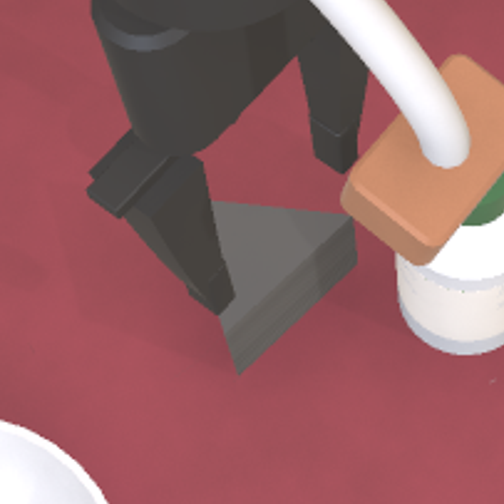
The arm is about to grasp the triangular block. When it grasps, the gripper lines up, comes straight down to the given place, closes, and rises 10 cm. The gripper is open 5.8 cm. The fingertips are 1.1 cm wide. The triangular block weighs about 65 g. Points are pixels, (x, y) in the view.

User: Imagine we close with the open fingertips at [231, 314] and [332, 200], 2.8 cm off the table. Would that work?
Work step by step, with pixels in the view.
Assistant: Way in: a finger hits the triangular block at [237, 308].
Answer: No
